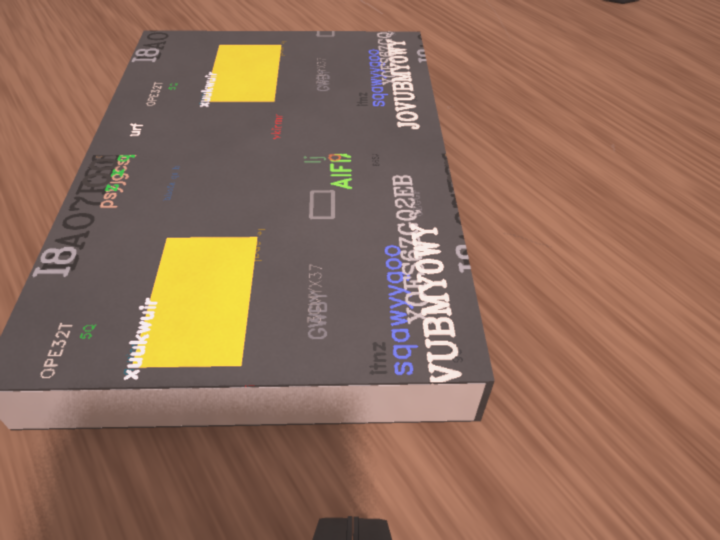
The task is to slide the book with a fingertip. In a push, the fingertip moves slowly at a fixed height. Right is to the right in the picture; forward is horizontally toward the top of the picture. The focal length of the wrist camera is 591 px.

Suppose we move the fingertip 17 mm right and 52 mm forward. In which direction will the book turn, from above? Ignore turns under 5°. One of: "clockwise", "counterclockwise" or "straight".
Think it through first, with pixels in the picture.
The push goes from (352, 527) to (417, 331).
In the picture, it goes mostly up.
The center of mass is at (270, 177). Projected to the push's height, it's at (269, 165).
The push's line passes right of the center of mass.
Pushing up, right of the center of mass, turns it counterclockwise.
Answer: counterclockwise
